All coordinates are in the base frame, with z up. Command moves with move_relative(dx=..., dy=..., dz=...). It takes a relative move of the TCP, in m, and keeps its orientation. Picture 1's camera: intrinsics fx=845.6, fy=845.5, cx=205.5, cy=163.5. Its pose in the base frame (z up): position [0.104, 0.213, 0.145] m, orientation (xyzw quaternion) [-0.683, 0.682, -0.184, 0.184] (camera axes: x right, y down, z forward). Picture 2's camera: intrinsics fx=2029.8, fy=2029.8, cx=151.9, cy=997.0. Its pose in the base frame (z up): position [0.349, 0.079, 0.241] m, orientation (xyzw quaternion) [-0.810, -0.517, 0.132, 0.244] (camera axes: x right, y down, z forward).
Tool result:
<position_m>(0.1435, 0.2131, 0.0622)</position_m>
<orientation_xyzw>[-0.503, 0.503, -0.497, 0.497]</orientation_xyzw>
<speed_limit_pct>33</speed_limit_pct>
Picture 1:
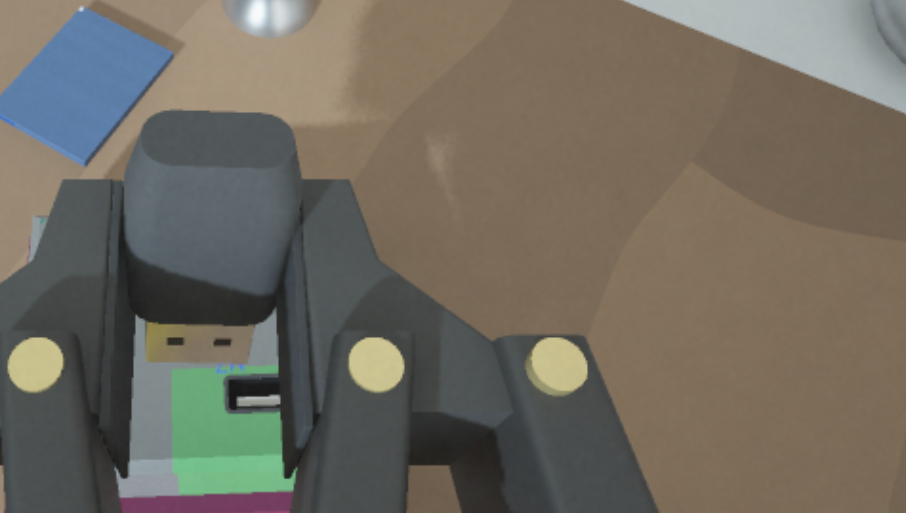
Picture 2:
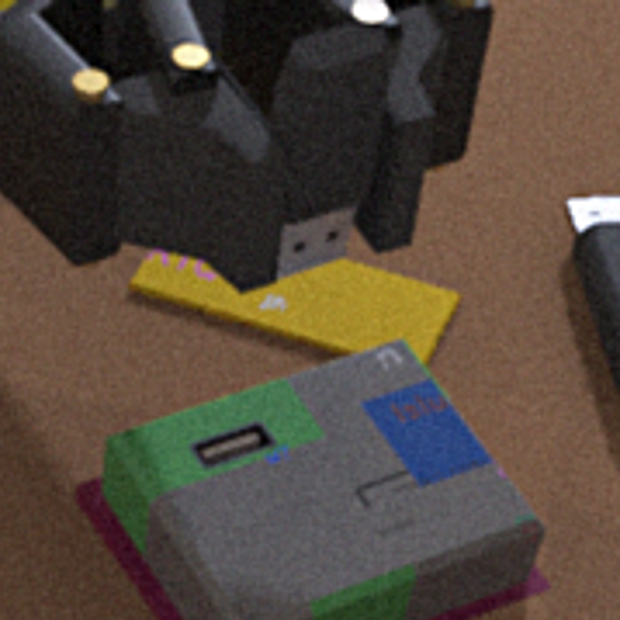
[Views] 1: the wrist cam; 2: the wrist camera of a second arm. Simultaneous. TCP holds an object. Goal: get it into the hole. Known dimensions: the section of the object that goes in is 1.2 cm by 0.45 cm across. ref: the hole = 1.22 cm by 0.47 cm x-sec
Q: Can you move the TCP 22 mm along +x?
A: move_relative(dx=0.0220, dy=0.0000, dz=0.0000)
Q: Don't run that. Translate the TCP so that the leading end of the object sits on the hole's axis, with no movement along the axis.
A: move_relative(dx=0.0050, dy=-0.0105, dz=-0.0004)
